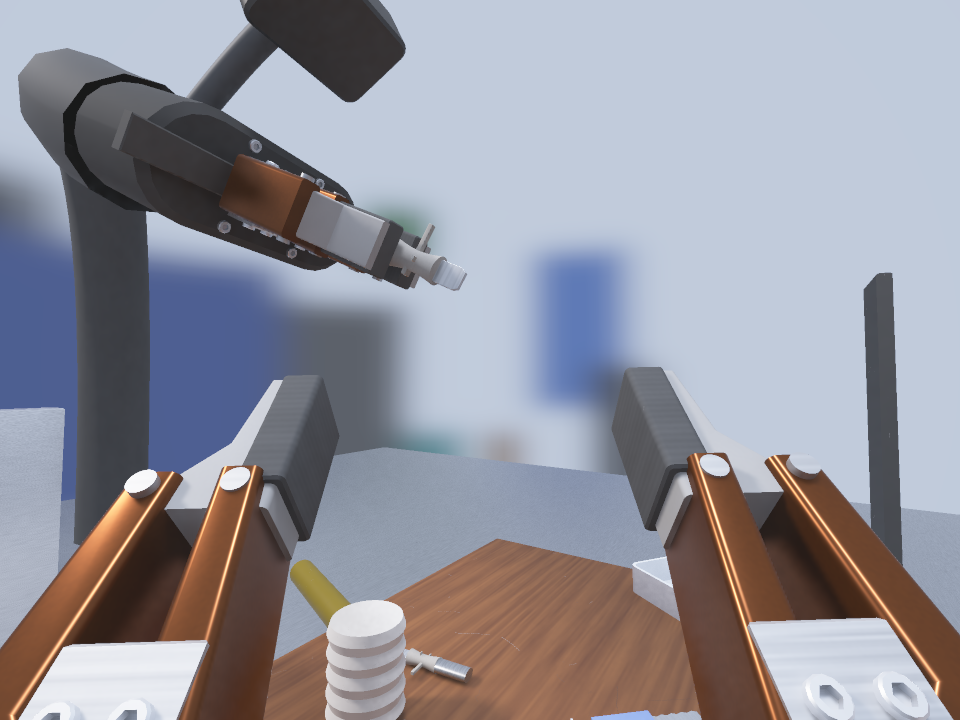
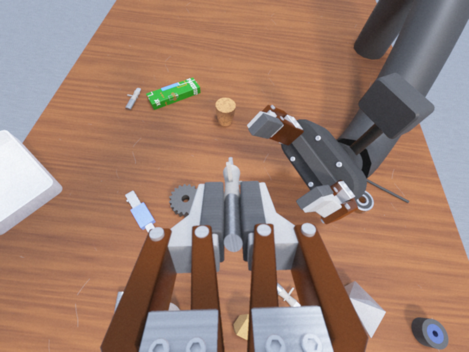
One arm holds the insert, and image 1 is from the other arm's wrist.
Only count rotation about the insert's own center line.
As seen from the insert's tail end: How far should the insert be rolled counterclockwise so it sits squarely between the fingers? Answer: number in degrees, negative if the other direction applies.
-6
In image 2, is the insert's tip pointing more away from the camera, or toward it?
Away
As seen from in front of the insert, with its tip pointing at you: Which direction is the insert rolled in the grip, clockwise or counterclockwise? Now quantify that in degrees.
Clockwise, 6°
